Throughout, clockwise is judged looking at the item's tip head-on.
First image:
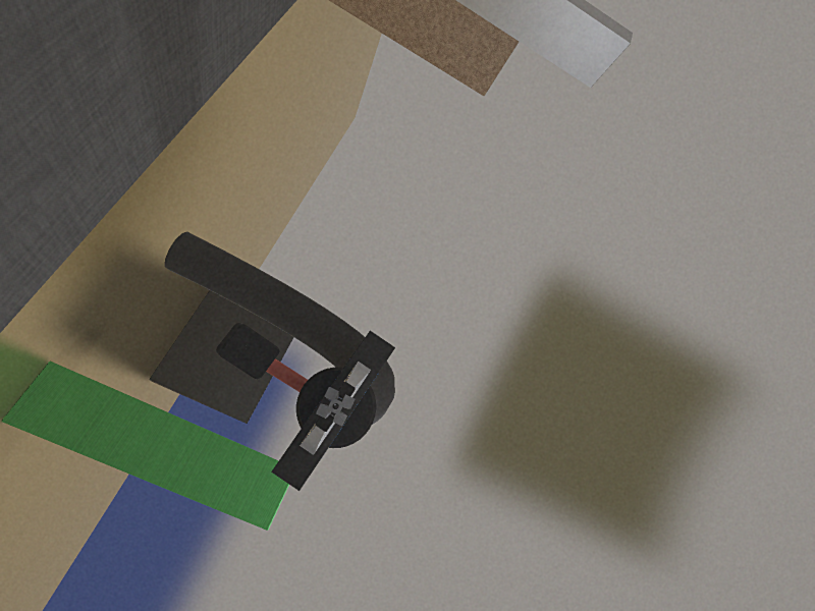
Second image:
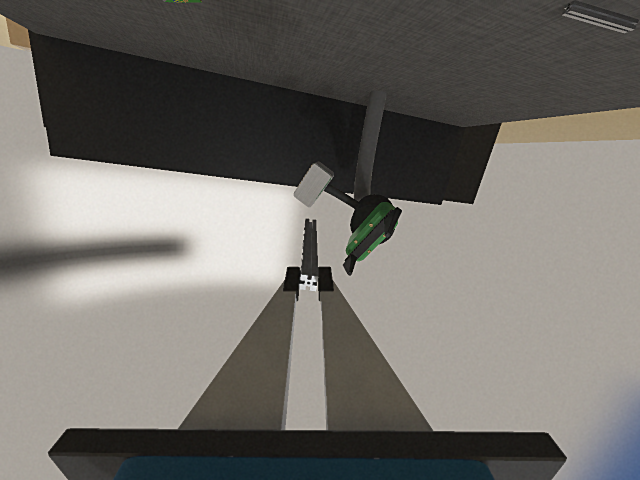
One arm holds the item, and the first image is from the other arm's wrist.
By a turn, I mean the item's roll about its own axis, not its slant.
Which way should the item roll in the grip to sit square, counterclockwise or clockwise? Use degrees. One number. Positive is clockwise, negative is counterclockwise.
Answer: 8.7
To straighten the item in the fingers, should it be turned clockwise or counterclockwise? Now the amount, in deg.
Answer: clockwise, 8.7 degrees
